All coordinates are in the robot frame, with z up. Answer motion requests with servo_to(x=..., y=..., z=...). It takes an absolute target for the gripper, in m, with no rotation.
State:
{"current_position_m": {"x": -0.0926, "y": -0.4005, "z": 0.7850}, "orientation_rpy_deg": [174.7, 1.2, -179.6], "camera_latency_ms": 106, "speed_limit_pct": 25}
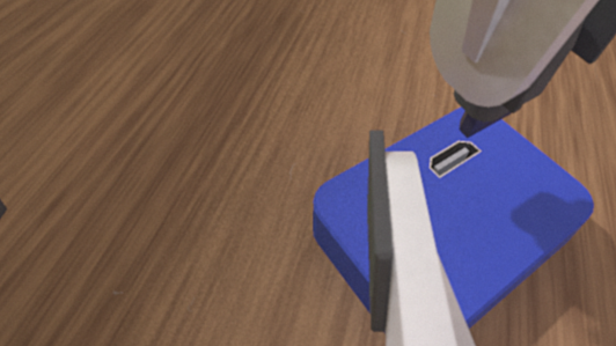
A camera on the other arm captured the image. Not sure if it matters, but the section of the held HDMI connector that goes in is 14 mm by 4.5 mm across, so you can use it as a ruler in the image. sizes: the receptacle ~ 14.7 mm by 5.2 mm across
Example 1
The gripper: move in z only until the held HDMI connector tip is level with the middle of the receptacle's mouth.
servo_to(x=-0.0926, y=-0.4005, z=0.7657)
